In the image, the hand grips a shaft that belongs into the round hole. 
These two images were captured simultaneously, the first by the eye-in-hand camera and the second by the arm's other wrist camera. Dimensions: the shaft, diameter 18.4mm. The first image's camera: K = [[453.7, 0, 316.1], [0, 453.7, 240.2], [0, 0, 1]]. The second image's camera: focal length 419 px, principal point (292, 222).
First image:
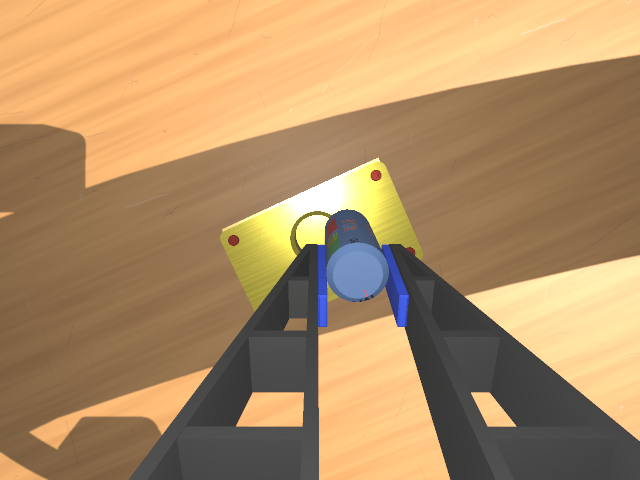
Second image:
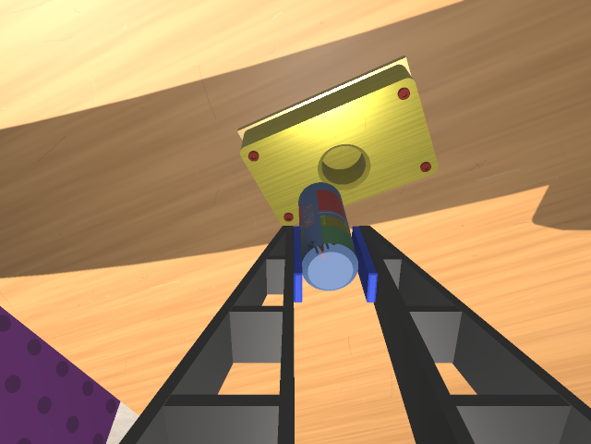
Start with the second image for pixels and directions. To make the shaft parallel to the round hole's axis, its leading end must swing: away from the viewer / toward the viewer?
toward
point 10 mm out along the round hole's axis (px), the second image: (346, 179)
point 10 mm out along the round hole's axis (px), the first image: (317, 240)
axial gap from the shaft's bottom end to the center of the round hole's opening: 19.0 mm
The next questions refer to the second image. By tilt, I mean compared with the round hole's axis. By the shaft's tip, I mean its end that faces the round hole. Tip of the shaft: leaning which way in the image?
Left
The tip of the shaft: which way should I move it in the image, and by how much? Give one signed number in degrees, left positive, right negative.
-2°
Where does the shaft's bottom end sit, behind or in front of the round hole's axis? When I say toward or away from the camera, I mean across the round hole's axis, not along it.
behind
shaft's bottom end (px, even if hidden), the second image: (319, 200)
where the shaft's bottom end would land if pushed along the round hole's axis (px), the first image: (344, 227)
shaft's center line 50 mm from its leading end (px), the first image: (357, 272)
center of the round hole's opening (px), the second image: (344, 168)
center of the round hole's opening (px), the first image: (317, 238)
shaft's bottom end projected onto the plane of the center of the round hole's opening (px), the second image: (317, 177)
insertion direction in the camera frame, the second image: [0.00, -0.61, 0.79]
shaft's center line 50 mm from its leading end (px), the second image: (329, 266)
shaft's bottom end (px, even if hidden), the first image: (347, 230)
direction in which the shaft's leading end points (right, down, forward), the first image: [0.01, -0.26, 0.96]
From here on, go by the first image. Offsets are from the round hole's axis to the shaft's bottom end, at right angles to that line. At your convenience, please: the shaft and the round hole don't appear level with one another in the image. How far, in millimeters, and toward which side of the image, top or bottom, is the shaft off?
Toward the top, 4.9 mm
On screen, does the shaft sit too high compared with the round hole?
Yes
